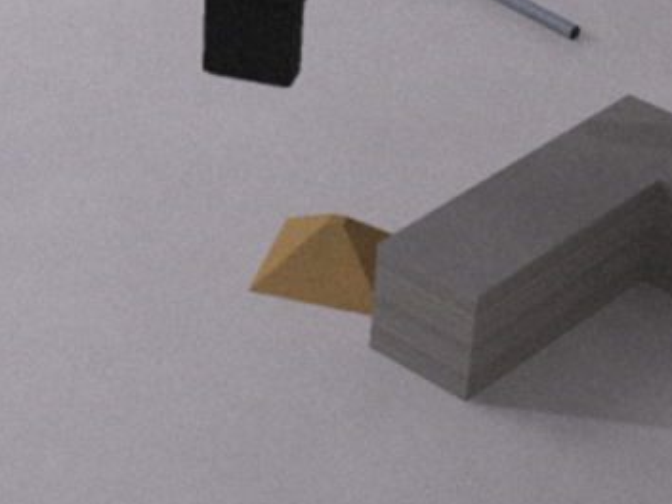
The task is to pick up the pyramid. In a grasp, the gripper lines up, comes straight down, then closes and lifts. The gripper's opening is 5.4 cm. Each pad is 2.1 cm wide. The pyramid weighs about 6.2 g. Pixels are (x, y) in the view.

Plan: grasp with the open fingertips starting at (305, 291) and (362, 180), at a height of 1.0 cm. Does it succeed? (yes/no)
no
